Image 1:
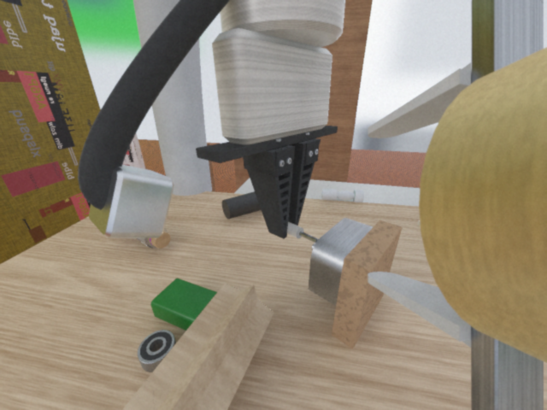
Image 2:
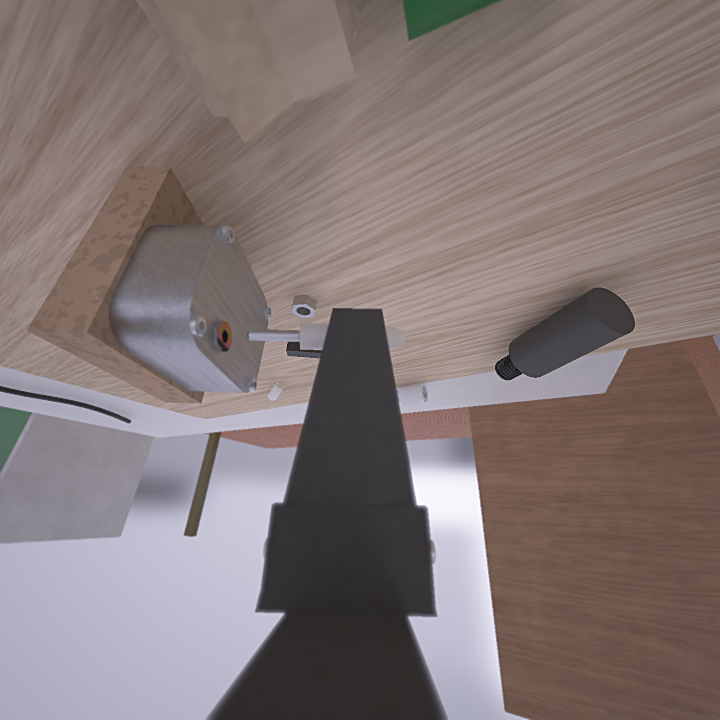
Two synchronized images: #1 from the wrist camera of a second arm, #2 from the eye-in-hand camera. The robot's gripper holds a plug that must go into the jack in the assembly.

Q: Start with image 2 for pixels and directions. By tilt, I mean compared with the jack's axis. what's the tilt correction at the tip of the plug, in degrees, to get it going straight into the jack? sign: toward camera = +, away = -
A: -8°
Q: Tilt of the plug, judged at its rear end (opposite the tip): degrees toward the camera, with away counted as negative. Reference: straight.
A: -8°
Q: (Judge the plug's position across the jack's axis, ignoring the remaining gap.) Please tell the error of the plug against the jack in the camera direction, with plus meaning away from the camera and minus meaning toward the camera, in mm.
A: +4 mm
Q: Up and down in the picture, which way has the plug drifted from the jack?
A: Up
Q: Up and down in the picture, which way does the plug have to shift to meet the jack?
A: Down
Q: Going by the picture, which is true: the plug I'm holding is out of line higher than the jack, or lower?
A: higher
